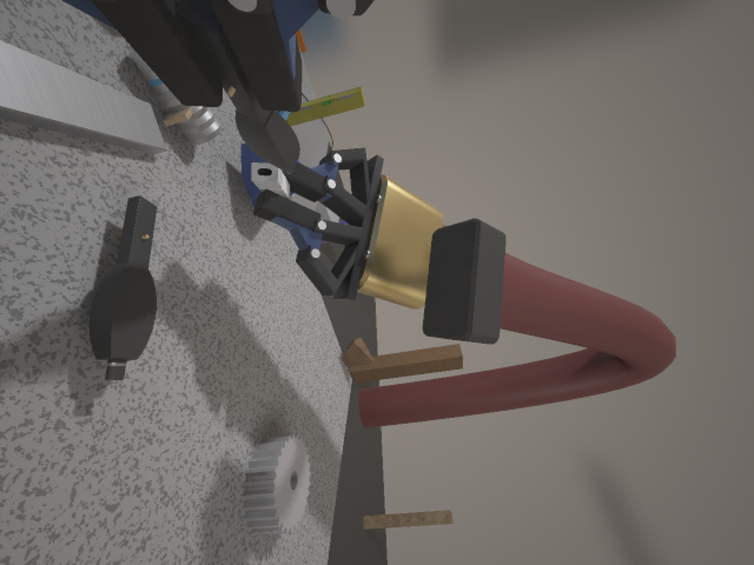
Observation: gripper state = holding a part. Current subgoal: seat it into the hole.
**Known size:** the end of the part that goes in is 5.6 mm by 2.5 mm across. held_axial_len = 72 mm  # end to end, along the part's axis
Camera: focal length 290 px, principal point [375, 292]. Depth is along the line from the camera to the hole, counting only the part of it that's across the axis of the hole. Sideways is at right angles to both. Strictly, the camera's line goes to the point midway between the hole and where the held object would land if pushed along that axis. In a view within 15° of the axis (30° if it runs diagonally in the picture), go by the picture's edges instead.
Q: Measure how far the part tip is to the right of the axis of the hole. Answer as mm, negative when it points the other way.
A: 8.6

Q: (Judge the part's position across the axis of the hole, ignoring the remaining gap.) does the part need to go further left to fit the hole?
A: yes

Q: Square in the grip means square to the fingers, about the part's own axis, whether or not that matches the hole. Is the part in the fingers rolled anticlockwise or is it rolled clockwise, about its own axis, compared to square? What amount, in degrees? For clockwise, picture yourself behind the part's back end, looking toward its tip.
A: Clockwise, 27°

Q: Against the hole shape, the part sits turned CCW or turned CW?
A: CW

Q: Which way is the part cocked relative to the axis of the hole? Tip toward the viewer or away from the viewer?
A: Away

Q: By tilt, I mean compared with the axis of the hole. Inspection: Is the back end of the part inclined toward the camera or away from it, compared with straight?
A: The back end is inclined 3° toward the camera.
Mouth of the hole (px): [264, 172]
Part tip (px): [286, 169]
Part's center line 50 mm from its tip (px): [244, 90]
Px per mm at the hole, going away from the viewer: 2.3
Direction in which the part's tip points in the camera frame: [-0.09, -0.02, 1.00]

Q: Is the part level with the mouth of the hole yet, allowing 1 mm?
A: Yes
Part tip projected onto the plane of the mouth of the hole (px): [286, 169]
